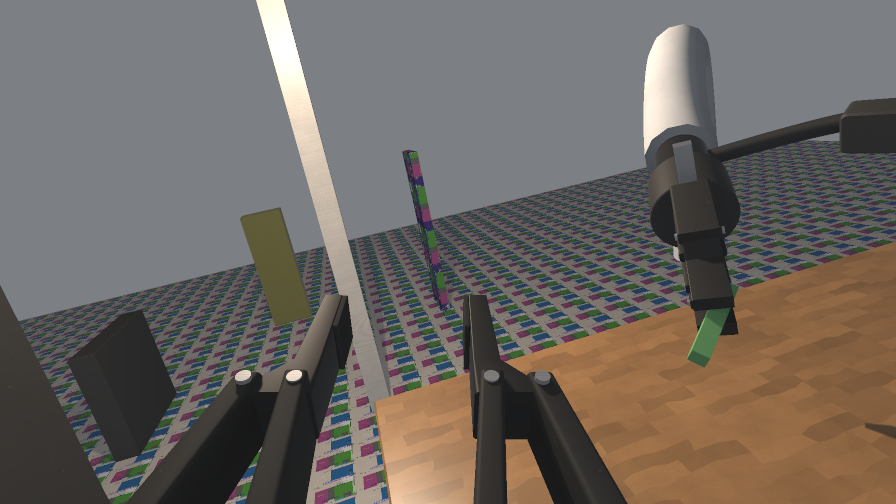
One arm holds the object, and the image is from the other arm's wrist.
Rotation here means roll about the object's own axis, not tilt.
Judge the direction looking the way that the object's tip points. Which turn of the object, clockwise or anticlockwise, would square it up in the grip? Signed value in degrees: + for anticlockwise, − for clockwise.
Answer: -25

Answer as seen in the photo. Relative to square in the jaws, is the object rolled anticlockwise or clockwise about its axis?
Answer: clockwise

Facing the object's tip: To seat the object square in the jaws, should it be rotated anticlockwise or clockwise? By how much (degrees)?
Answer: anticlockwise, 25 degrees
